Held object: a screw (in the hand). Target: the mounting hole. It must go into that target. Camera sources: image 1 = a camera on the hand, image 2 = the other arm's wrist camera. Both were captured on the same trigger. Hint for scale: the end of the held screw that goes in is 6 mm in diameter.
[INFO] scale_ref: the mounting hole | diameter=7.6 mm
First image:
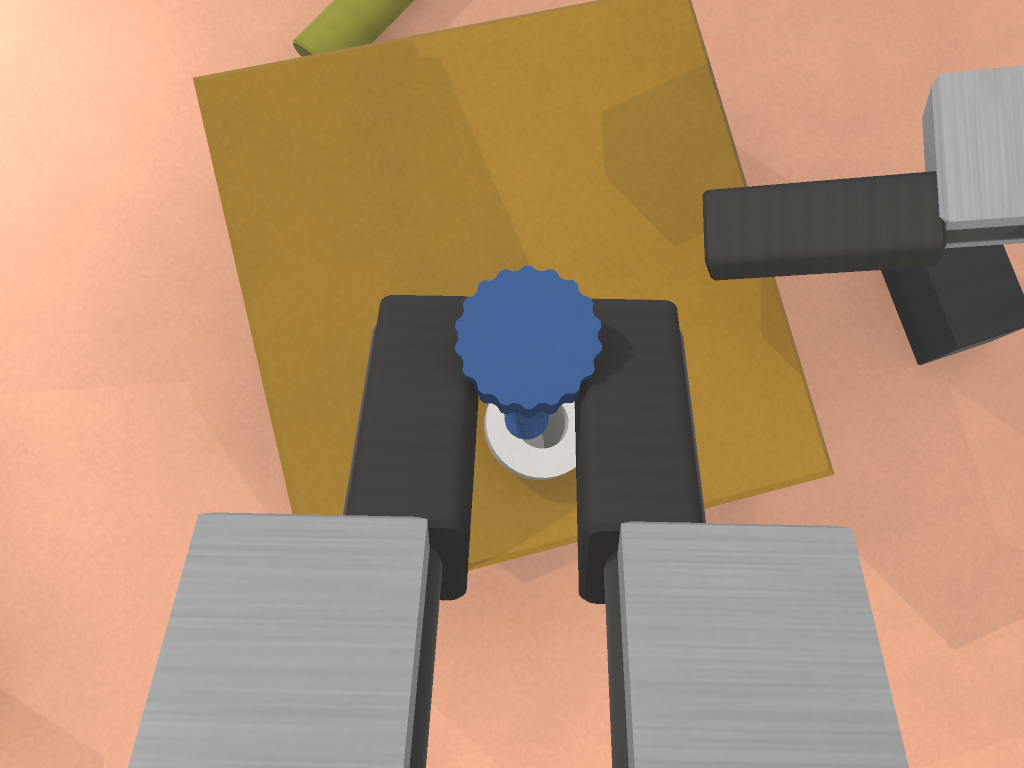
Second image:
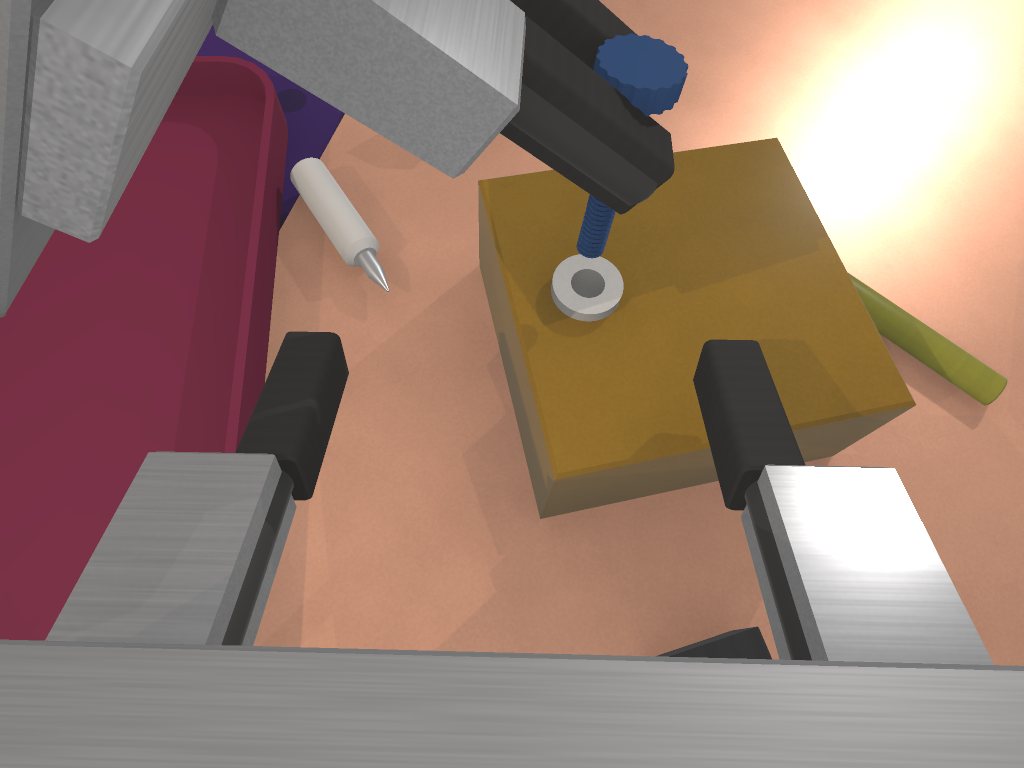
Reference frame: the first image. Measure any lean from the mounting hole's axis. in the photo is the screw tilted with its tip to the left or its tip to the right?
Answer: right

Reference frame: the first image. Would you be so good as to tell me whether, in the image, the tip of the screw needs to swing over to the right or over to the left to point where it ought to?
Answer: It needs to swing 6° over to the left.

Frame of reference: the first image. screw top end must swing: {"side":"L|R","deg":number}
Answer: {"side":"R","deg":6}

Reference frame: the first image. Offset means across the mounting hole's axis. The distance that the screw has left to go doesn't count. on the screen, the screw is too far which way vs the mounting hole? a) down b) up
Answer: a

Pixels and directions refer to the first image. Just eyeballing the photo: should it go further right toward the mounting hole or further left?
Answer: It should go further right.

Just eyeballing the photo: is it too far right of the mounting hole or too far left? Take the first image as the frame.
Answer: It's too far left.

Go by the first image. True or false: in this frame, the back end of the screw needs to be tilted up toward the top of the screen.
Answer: False

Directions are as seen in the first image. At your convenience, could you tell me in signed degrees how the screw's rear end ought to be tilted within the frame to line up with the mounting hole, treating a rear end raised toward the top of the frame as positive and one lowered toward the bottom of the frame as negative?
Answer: -3°
